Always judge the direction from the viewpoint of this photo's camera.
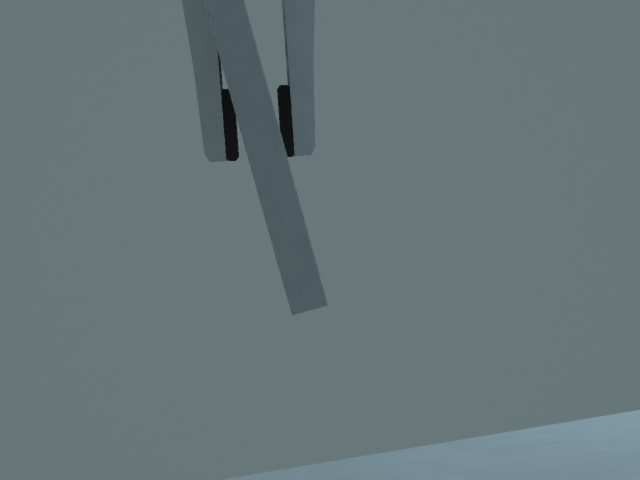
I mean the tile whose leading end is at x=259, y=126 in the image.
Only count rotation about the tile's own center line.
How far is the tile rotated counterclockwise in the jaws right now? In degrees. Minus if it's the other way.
11.4

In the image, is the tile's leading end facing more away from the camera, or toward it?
toward

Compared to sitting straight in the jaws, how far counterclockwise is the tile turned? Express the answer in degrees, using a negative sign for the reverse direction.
11.4
